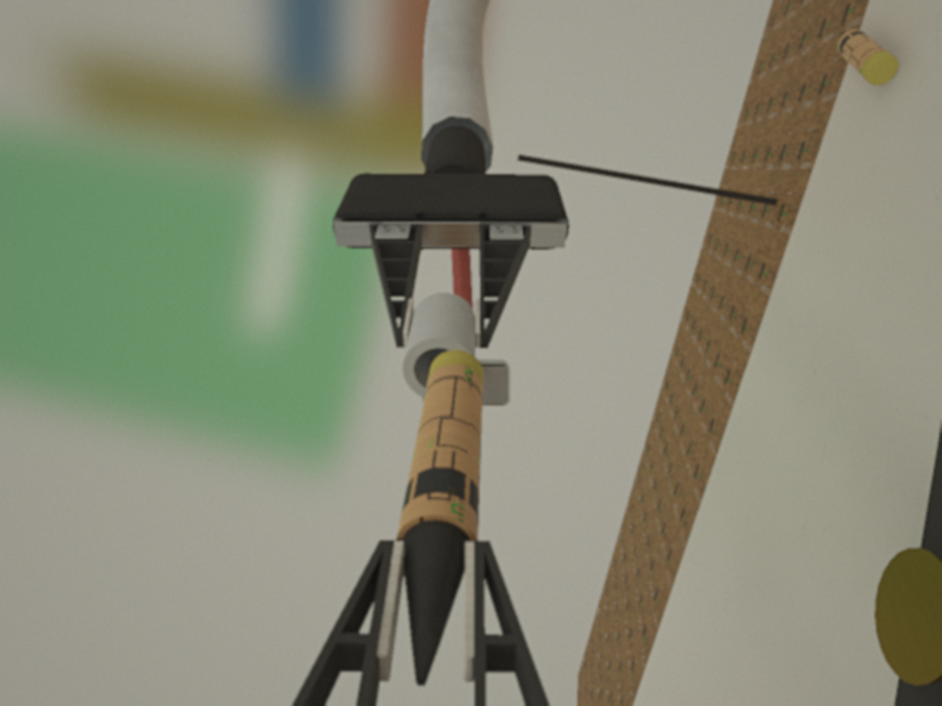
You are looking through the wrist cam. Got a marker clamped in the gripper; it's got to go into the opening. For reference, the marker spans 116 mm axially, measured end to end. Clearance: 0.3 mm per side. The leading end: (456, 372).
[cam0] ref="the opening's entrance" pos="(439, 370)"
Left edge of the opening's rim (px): (413, 368)
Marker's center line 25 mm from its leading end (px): (452, 410)
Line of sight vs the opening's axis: 30 deg
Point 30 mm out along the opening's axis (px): (434, 415)
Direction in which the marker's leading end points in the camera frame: [0.03, -0.45, 0.89]
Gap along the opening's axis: 15 mm
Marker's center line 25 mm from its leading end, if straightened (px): (454, 412)
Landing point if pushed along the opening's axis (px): (457, 352)

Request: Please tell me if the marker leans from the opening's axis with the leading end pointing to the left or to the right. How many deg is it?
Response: 2 deg right

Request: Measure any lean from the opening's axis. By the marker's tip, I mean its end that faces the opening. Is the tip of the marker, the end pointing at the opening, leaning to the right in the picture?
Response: Yes

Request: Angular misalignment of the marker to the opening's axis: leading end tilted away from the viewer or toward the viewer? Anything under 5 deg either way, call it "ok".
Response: ok

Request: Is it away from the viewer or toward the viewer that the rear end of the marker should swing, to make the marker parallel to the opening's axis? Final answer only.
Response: Away

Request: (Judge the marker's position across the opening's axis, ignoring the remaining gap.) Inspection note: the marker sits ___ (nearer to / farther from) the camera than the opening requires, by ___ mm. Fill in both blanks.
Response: Nearer to, 8 mm
